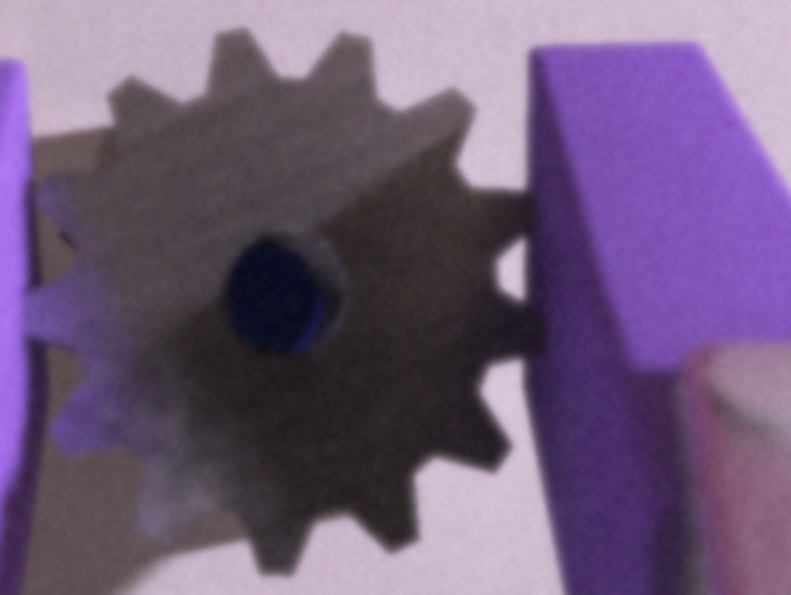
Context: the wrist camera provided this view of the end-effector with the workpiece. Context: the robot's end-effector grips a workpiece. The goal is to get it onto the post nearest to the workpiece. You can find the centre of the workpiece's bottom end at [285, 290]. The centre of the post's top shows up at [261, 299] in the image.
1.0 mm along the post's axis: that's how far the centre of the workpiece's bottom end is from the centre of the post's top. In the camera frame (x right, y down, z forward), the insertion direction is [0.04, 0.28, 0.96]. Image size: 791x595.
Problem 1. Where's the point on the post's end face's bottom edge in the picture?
[261, 358]
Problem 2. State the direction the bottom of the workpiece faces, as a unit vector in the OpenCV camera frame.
[0.02, 0.22, 0.97]
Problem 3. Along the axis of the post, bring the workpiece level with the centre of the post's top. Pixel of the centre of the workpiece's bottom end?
[285, 291]
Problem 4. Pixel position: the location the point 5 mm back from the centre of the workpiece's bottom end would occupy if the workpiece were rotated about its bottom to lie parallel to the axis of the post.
[283, 286]
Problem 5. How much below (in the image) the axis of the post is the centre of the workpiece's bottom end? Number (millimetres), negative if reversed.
-0.5
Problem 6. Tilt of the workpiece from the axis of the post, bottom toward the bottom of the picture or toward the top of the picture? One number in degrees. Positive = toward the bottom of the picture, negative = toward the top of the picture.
-3
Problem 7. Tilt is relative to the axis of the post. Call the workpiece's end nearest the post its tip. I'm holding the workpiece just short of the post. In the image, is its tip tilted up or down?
Up
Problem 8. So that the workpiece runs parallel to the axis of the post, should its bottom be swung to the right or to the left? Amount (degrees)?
1° right
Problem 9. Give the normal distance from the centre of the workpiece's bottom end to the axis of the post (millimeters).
1.4
